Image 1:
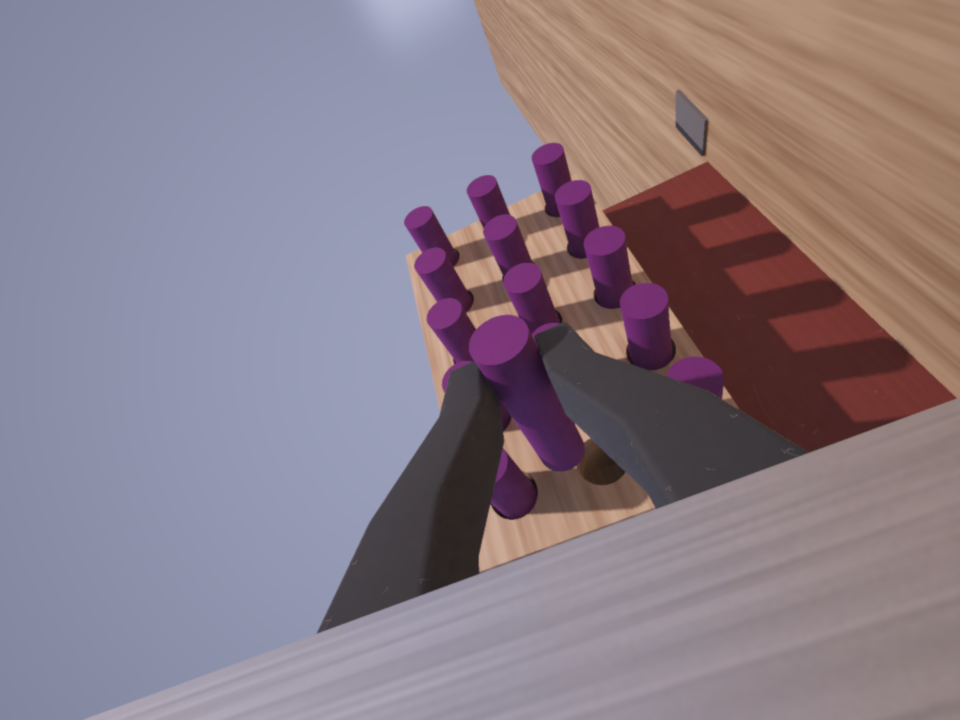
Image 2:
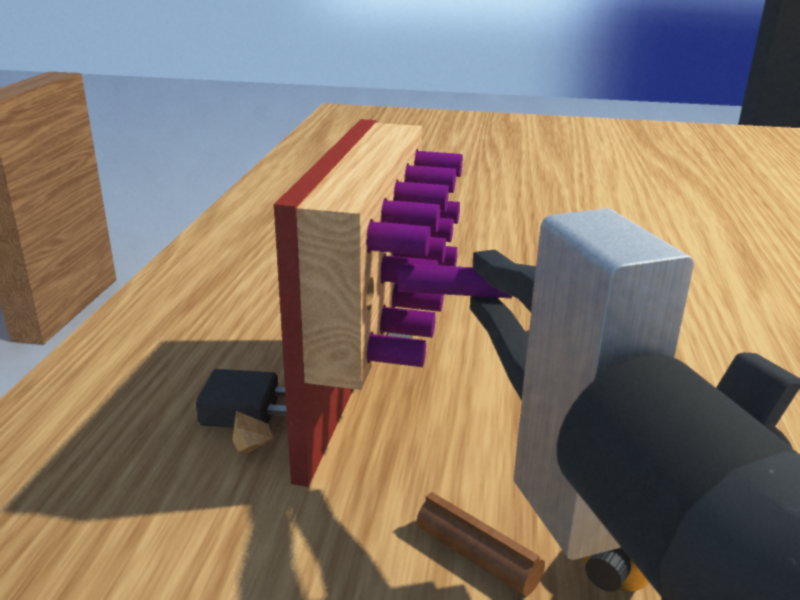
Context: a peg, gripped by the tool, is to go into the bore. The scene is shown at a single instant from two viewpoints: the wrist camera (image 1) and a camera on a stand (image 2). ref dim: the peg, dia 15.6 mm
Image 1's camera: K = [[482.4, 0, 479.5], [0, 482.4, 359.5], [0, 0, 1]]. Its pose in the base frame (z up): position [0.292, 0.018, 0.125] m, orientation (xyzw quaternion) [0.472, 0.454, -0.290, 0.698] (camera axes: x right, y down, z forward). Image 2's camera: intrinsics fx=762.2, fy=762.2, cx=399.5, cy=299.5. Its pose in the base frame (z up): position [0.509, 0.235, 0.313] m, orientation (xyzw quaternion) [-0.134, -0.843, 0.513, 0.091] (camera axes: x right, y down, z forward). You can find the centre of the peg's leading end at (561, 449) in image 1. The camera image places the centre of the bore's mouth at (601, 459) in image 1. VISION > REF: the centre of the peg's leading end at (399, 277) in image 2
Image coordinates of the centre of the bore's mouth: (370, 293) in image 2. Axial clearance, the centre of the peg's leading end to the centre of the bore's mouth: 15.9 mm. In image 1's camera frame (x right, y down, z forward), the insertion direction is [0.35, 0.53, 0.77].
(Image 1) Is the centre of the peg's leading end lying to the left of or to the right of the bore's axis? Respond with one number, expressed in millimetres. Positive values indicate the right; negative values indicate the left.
-11
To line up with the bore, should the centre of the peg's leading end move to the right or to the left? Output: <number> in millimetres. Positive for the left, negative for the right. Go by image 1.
-11
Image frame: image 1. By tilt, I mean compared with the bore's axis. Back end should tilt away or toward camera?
toward
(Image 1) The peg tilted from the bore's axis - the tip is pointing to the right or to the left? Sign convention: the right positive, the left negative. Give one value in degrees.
+0.4
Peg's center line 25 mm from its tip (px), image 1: (540, 412)
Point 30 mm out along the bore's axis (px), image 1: (586, 423)
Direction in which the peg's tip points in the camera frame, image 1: [0.38, 0.58, 0.72]
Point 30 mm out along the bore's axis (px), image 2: (423, 299)
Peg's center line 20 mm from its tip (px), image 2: (436, 279)
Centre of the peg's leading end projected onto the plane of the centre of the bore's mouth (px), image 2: (371, 274)
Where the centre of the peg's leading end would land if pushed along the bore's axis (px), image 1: (571, 466)
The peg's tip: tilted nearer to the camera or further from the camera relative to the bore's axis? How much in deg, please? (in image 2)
3.6° nearer
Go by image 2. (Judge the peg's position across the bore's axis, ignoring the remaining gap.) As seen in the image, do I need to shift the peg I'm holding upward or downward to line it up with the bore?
downward
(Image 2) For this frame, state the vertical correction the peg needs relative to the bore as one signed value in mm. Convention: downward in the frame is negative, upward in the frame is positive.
-11 mm
